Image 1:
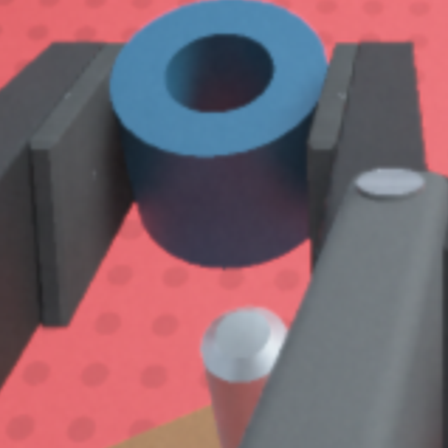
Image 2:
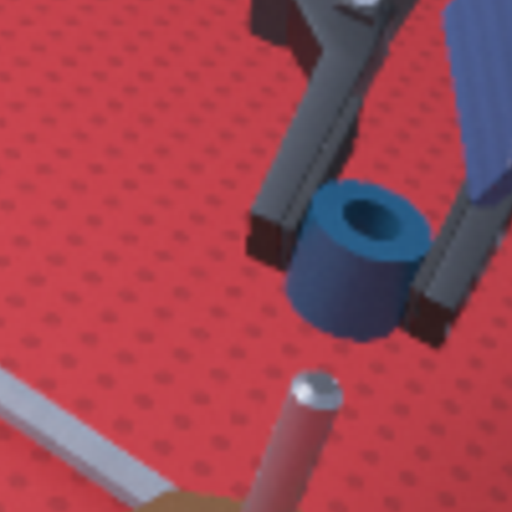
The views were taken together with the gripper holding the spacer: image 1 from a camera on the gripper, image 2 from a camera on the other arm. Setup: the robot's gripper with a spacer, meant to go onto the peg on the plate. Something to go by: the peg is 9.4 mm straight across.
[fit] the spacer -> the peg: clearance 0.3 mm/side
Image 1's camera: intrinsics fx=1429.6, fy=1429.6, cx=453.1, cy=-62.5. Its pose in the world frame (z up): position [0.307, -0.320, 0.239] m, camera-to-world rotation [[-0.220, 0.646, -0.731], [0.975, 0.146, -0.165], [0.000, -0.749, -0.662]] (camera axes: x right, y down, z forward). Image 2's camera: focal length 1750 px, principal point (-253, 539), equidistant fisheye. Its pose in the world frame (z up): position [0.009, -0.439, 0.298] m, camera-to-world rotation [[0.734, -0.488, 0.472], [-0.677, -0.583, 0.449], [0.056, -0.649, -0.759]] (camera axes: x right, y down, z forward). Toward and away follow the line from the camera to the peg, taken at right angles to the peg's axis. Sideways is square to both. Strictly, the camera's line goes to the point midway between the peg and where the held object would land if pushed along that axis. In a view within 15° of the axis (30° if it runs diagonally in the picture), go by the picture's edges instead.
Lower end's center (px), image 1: (237, 188)
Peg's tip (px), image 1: (242, 334)
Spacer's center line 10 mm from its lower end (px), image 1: (227, 121)
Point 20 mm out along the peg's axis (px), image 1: (222, 218)
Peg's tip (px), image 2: (320, 382)
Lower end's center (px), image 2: (342, 300)
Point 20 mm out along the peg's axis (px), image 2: (354, 294)
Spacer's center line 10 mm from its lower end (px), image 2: (360, 253)
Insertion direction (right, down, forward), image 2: [-0.06, 0.65, 0.76]
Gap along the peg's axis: 20.4 mm
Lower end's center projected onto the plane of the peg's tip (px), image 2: (307, 391)
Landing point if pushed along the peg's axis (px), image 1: (256, 306)

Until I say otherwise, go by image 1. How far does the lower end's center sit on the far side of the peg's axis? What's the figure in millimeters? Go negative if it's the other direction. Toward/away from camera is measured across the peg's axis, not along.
3.1

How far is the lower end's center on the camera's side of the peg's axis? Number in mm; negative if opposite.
-3.1

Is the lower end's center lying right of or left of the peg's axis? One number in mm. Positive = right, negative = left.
1.9

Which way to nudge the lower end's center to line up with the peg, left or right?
Left
